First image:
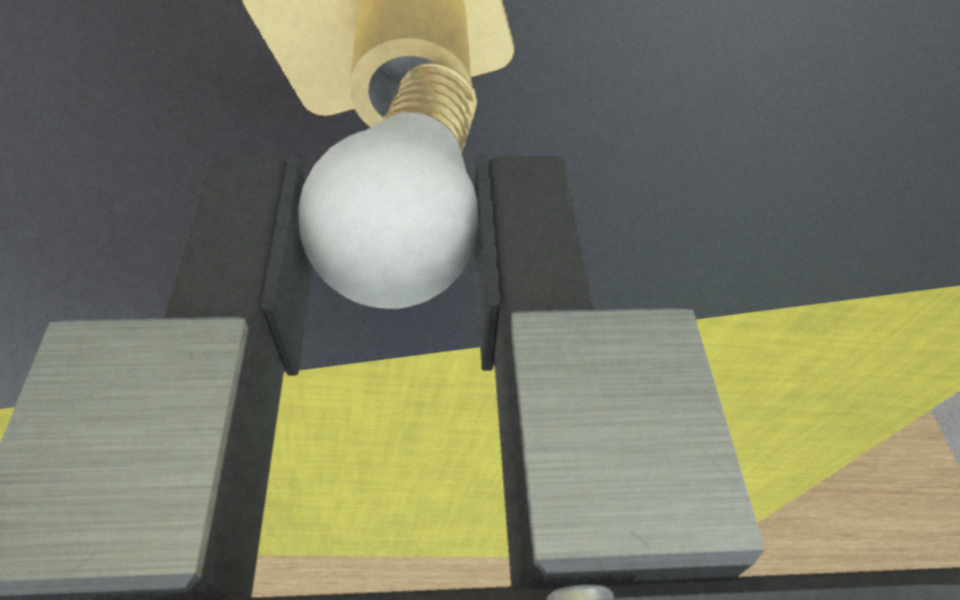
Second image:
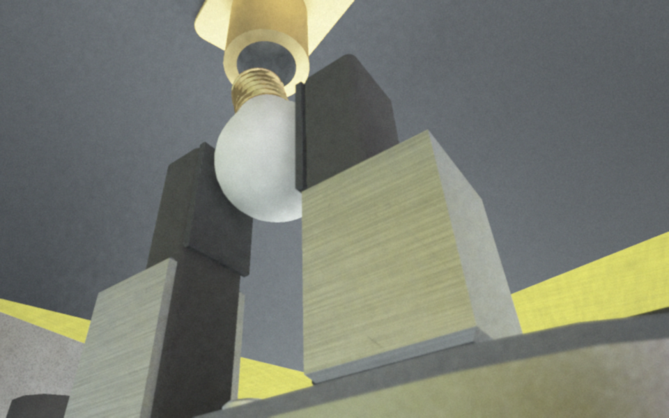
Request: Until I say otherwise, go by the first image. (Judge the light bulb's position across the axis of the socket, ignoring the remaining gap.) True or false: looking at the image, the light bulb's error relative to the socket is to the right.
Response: True
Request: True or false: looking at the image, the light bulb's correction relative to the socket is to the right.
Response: False
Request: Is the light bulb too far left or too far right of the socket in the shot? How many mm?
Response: Right, 4.9 mm
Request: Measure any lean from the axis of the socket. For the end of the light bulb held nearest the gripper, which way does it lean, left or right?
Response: left
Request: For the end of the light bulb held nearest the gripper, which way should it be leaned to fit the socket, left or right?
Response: right
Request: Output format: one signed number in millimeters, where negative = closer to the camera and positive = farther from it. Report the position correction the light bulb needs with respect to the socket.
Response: 2.2
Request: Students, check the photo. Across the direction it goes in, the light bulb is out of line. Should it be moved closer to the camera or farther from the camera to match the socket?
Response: Farther
